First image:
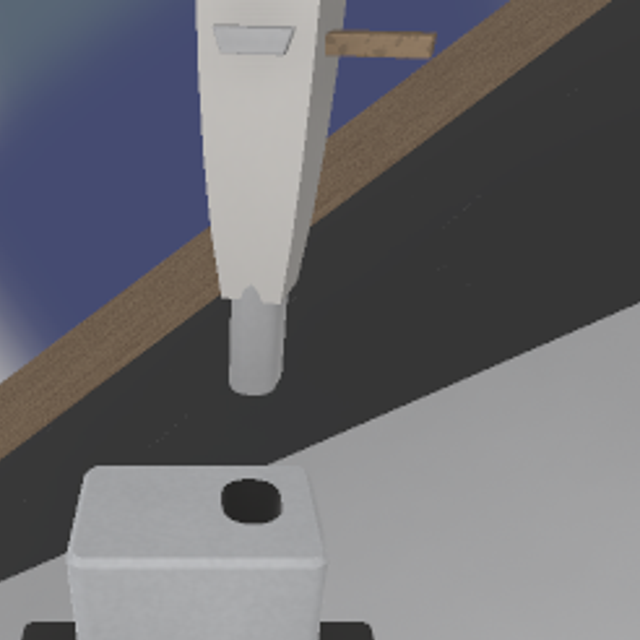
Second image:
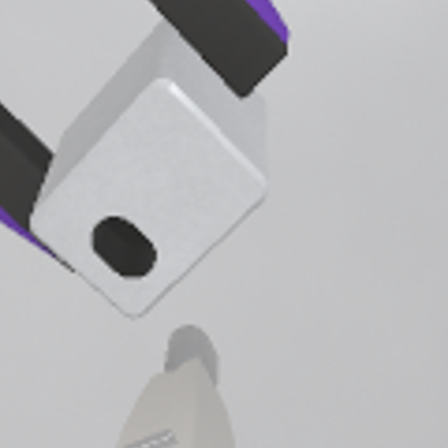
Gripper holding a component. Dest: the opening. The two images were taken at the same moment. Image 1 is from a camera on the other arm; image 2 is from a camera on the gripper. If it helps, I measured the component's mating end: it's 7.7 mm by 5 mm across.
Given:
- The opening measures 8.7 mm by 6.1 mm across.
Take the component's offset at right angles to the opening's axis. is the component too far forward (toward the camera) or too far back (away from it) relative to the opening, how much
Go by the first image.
too far back, 13.4 mm
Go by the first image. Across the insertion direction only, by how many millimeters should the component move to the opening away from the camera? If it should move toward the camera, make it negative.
-13.4 mm
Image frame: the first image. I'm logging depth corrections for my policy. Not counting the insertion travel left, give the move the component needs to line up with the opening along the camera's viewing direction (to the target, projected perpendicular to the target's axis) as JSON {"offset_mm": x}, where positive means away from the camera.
{"offset_mm": -13.4}
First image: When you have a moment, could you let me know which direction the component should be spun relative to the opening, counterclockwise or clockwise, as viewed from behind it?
Counterclockwise
